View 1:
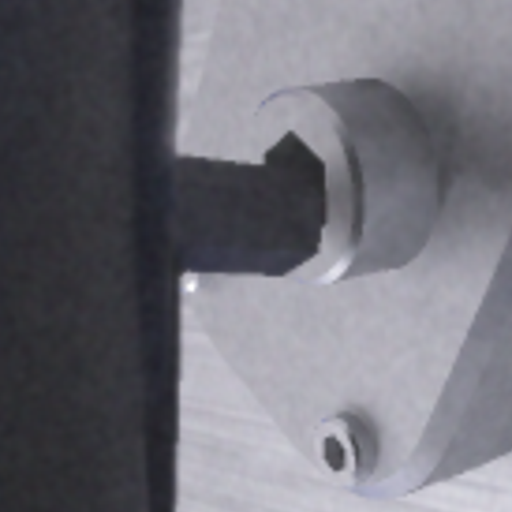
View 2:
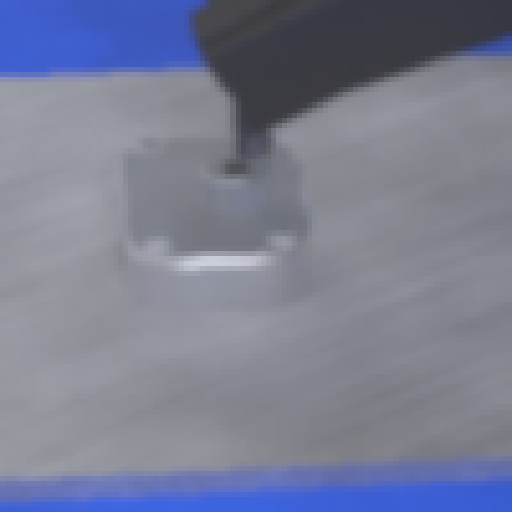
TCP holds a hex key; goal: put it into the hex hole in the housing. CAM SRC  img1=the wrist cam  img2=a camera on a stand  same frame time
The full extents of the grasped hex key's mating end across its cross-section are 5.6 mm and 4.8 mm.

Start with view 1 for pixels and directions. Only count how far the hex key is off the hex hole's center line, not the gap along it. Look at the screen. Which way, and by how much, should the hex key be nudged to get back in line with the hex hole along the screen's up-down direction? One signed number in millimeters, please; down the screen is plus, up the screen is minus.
-1.8 mm

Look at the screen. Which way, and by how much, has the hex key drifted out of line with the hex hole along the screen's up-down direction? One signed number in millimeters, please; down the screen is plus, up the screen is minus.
+1.8 mm

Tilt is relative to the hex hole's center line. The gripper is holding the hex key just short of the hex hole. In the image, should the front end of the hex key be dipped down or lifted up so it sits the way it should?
up

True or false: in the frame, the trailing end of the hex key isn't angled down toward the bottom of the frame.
True

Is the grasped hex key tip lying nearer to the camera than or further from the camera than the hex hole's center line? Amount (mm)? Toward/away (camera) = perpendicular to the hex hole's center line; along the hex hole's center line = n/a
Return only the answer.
nearer, 2.0 mm

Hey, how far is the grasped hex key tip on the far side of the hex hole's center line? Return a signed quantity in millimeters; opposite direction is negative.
-2.0

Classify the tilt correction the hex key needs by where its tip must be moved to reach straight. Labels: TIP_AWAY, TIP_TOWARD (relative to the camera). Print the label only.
TIP_TOWARD

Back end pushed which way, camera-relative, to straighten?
Away from the camera.

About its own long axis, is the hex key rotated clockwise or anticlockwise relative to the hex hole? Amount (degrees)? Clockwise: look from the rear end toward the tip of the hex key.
anticlockwise, 3 deg

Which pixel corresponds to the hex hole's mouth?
(294, 188)

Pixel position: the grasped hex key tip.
(292, 223)

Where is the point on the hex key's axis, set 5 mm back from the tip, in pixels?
(221, 216)

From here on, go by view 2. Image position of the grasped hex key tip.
(252, 156)

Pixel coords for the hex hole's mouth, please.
(235, 168)

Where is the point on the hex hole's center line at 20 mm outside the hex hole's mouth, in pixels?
(233, 50)

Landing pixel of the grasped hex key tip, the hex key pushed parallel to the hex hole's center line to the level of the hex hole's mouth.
(252, 167)

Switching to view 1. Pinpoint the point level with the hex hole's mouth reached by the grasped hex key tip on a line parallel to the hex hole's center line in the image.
(322, 217)
